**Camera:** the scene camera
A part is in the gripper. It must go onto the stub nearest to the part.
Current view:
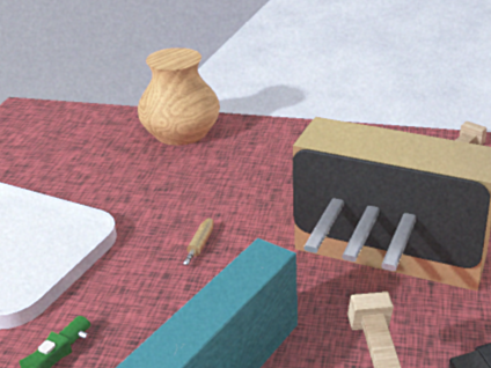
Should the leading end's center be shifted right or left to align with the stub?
right
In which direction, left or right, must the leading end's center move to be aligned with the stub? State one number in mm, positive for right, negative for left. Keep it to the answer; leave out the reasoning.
+3
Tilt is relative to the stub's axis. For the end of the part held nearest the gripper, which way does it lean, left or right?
right
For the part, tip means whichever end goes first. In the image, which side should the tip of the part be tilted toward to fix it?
Right
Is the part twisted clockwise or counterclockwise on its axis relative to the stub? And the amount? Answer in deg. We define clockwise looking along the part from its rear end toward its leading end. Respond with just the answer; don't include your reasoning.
6° clockwise
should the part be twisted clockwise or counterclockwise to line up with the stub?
counterclockwise
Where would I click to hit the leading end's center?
(367, 303)
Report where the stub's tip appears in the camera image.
(388, 267)
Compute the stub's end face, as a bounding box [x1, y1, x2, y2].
[381, 263, 396, 270]
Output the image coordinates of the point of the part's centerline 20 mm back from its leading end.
(377, 336)
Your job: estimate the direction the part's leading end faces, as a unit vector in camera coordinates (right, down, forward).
[-0.20, -0.58, 0.79]
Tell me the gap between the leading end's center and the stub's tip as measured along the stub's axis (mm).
31
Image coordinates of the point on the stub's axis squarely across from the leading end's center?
(372, 306)
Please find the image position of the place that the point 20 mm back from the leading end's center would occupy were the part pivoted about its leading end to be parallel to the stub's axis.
(355, 331)
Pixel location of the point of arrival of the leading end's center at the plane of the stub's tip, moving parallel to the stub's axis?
(384, 264)
